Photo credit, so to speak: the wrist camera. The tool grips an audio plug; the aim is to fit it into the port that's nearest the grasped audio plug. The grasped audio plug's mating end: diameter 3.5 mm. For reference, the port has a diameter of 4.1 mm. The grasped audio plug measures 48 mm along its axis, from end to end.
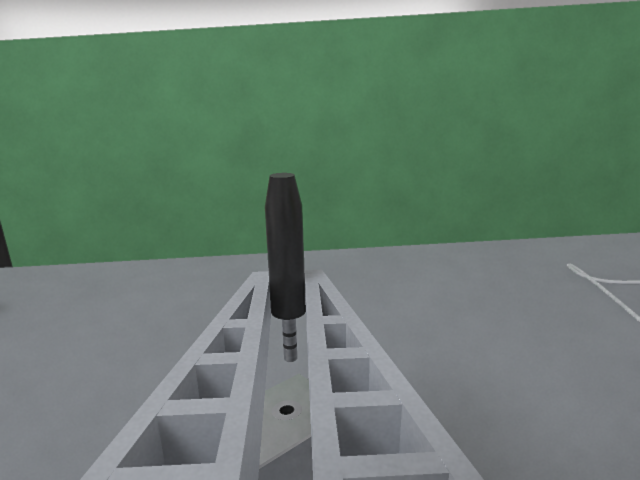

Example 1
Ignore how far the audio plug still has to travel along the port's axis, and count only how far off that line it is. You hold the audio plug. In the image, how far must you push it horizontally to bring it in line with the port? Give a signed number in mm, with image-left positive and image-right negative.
+2 mm
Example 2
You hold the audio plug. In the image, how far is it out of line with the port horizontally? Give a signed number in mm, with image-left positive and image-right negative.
-2 mm
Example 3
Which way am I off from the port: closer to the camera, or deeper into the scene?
Closer to the camera.
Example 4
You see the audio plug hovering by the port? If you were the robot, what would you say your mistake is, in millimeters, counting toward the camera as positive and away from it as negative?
+1 mm
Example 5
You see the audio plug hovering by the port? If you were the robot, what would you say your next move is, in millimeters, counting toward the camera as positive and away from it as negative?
-1 mm
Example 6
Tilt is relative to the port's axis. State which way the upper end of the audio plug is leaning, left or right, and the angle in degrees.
Right, 2 degrees
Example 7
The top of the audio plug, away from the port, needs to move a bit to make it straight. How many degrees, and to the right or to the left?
2° to the left
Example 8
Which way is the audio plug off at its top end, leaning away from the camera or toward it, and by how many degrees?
Toward the camera, 3°
